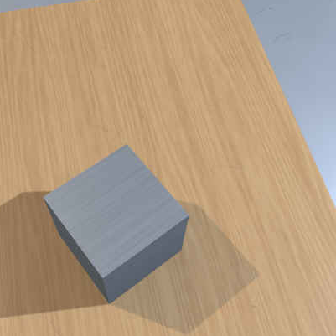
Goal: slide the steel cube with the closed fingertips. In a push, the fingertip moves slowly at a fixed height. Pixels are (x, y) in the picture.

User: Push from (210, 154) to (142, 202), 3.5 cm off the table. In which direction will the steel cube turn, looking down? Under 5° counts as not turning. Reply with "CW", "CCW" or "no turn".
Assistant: no turn
